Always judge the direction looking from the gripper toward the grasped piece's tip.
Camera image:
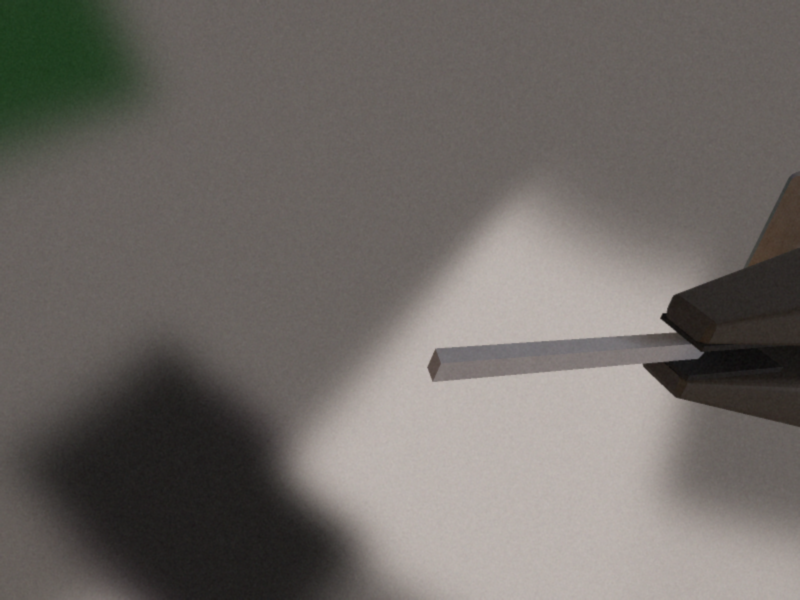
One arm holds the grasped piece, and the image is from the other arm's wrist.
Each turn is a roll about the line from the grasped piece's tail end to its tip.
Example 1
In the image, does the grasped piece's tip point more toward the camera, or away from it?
Toward
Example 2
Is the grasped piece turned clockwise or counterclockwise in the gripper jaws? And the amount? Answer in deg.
15° counterclockwise
